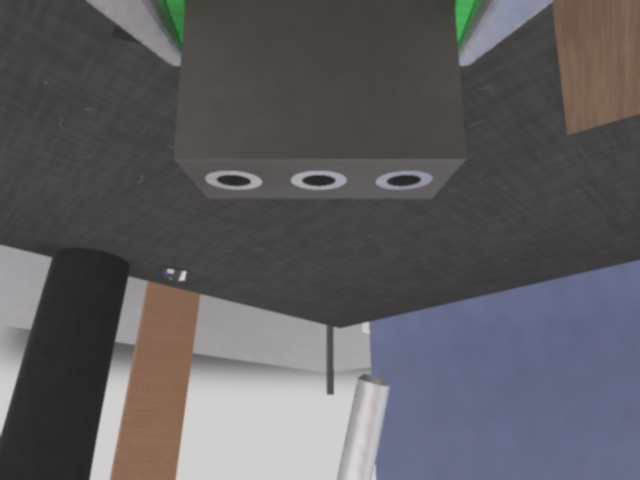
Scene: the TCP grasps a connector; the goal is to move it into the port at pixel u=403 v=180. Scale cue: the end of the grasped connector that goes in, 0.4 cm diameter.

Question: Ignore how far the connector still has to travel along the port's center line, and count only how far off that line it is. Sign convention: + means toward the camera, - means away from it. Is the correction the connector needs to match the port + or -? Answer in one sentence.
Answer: The correction is -.

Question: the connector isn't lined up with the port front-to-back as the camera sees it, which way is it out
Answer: forward, toward the camera

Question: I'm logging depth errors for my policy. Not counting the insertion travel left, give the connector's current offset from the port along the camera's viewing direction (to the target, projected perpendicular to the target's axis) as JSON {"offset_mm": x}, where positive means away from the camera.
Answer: {"offset_mm": -1.8}

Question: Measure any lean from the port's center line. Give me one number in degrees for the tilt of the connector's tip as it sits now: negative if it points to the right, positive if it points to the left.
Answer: -13°

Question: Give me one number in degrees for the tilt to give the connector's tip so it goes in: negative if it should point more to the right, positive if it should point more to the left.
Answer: +13°

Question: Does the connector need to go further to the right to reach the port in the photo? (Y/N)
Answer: Y

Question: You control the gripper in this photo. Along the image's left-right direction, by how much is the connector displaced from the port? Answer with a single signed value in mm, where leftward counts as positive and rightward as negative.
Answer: +4.5 mm

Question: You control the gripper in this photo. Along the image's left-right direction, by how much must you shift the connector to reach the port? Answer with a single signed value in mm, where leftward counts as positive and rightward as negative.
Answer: -4.5 mm
